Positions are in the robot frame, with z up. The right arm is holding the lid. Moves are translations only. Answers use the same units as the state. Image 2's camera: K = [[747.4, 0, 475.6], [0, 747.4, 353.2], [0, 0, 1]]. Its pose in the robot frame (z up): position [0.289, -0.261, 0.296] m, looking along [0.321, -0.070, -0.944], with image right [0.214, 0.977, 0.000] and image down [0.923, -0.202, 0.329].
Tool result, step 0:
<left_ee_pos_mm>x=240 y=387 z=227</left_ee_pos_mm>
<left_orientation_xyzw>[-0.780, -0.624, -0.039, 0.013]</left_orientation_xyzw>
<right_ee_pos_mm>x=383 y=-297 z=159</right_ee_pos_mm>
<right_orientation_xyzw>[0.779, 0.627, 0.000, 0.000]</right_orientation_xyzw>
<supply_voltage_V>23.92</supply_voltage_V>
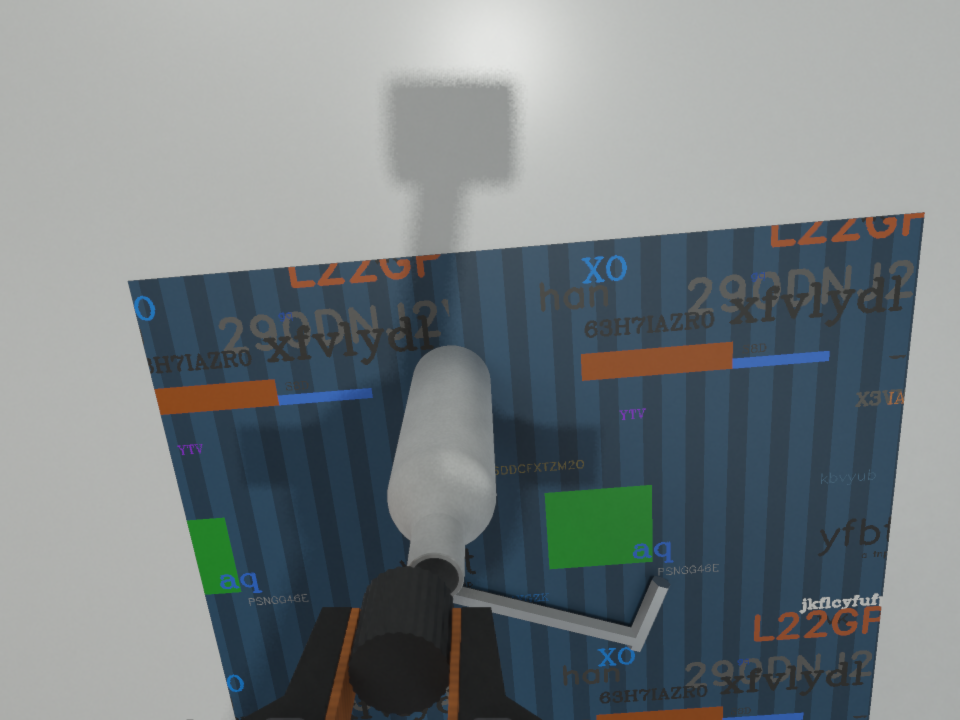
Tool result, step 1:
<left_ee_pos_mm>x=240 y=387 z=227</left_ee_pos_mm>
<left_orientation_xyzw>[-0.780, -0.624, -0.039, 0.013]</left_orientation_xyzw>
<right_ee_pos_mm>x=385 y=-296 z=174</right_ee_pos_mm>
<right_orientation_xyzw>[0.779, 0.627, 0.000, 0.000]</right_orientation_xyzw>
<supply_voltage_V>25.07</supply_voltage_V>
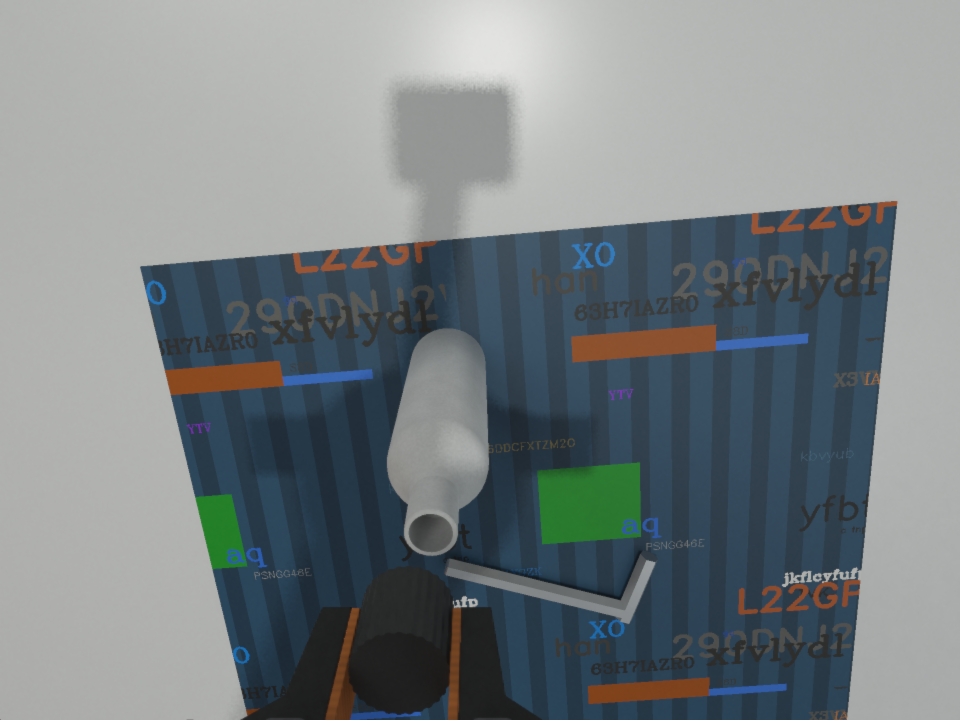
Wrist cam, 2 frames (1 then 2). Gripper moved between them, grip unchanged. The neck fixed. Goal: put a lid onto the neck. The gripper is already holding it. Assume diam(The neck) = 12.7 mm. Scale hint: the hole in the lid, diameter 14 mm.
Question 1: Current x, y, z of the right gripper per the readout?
x=385 y=-296 z=174

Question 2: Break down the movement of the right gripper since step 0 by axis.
x=2 y=1 z=15

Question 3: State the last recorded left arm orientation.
[-0.780, -0.624, -0.039, 0.013]

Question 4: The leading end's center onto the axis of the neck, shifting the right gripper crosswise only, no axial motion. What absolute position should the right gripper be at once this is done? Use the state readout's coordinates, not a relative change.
x=385 y=-293 z=174
